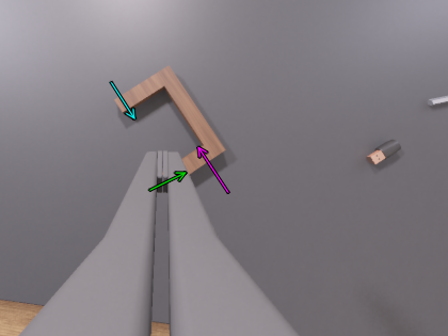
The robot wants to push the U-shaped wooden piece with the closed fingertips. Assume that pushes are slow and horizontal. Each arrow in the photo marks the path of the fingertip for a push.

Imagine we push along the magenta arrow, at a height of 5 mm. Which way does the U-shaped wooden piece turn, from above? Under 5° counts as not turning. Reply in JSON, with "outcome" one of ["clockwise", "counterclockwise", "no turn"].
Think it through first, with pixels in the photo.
The push goes from [228, 192] to [198, 147].
In the photo, it goes mostly up.
The center of mass is at [176, 120].
The push's line passes through the center of mass.
Pushing up, through the center of mass, slides it with almost no turn.
Answer: {"outcome": "no turn"}
